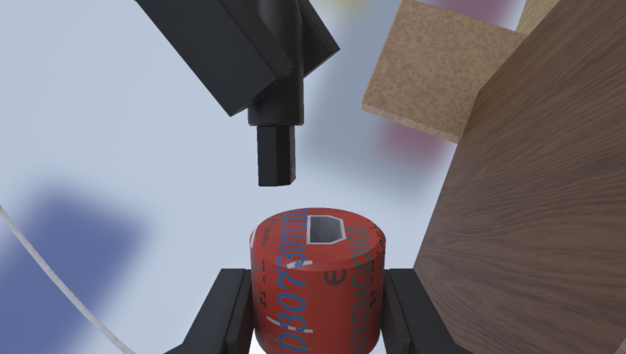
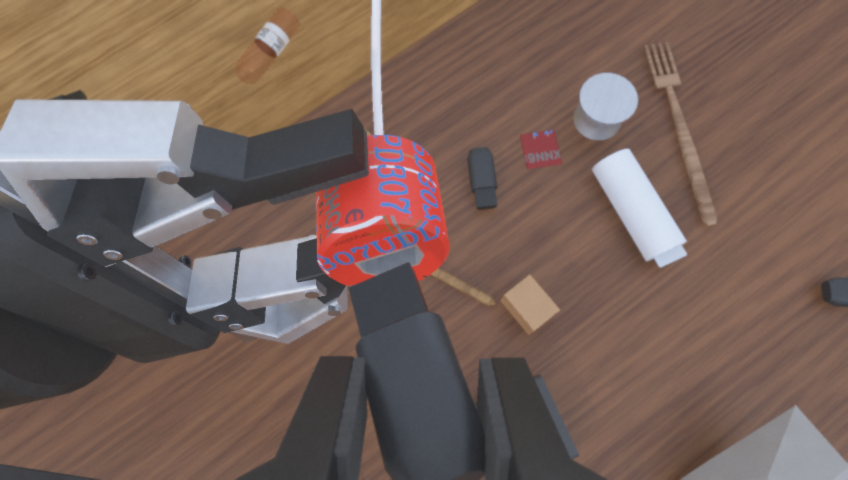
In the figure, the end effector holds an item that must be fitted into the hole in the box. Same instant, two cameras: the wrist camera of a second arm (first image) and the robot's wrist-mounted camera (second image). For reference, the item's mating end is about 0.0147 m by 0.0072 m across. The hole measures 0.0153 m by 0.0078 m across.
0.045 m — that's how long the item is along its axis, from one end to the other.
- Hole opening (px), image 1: [325, 228]
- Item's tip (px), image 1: [279, 182]
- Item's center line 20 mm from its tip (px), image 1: [277, 99]
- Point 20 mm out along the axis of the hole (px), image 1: [326, 151]
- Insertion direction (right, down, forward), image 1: [0.00, 0.95, 0.30]
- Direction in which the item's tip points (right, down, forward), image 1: [0.01, 0.99, 0.12]
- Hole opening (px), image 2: [392, 262]
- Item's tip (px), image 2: [383, 281]
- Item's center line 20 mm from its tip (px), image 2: [407, 359]
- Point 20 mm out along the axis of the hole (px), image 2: [399, 334]
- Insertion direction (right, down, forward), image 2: [-0.13, -0.82, 0.55]
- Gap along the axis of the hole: 1.19 cm
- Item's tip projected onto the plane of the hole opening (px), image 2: [379, 238]
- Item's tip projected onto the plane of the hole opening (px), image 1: [280, 226]
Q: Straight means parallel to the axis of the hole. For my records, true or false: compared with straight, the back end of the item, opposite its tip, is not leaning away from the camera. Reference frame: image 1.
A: False
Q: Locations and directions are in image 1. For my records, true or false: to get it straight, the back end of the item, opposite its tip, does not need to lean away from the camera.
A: True
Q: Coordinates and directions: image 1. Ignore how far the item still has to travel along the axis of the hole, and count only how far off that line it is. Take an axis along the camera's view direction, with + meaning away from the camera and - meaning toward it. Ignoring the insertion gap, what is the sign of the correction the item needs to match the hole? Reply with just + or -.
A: -
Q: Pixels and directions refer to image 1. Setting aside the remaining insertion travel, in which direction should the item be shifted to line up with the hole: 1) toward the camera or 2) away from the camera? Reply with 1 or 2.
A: 1
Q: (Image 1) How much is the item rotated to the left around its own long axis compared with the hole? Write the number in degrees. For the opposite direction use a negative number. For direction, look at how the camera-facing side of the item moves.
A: 4
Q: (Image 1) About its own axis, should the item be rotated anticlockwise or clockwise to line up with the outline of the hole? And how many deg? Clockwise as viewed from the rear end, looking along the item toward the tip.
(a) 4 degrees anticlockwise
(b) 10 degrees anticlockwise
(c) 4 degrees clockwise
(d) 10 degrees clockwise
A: a
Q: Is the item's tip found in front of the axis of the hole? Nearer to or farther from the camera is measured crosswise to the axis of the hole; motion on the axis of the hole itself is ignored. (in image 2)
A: Yes
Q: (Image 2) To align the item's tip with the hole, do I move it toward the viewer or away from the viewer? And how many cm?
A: 1.14 cm away
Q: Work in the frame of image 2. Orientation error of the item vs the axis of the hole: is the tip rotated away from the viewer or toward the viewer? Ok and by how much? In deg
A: 4 degrees away
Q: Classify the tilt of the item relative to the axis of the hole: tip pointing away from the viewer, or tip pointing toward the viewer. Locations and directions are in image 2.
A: Away
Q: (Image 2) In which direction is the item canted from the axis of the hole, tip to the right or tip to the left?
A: Left
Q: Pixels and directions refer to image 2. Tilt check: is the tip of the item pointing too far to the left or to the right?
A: left
